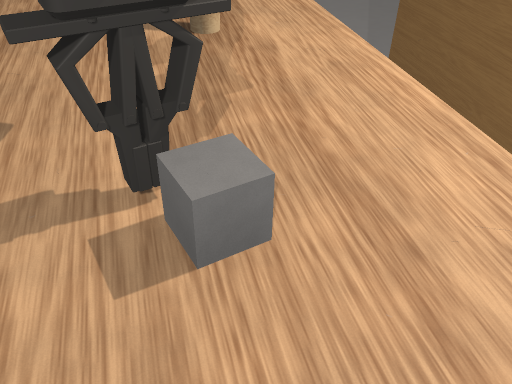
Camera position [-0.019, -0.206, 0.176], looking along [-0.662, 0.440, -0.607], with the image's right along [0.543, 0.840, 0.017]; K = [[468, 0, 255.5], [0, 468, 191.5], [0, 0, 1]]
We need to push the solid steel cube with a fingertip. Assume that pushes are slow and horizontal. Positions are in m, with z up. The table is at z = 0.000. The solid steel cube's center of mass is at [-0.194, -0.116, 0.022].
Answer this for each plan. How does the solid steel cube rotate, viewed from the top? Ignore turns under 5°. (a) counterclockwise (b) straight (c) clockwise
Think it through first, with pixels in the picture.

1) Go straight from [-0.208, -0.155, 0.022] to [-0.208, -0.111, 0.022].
Center of mass: [215, 198]
Path: [136, 208] to [210, 182]
Looking along the push, its line passes 0.014 m left of the center of mass.
Pushing on the left turns it clockwise.
Answer: c
